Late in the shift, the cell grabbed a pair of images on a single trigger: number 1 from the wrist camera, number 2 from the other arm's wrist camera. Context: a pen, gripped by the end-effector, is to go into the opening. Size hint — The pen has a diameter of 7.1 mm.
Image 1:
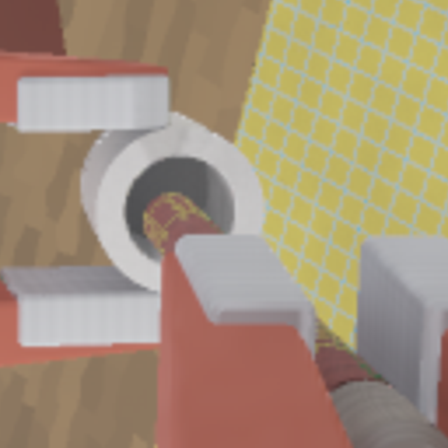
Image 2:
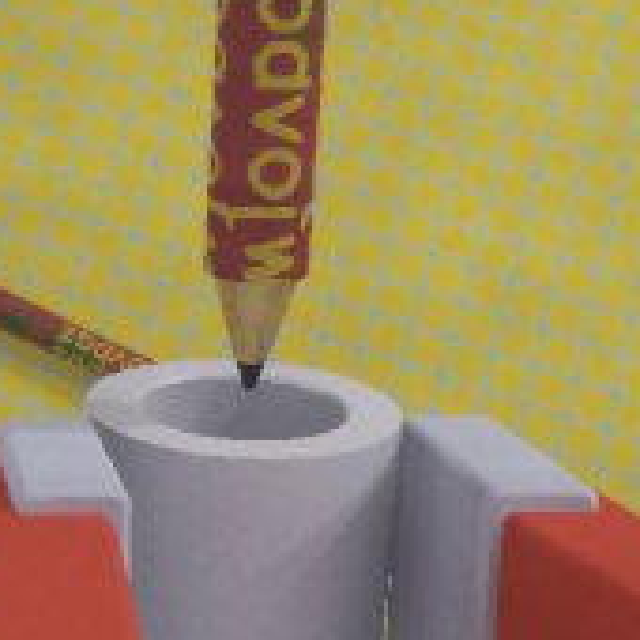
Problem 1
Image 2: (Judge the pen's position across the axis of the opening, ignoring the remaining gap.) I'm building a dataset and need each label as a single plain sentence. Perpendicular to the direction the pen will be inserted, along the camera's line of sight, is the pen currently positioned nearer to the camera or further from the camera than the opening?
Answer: It is positioned nearer to the camera.
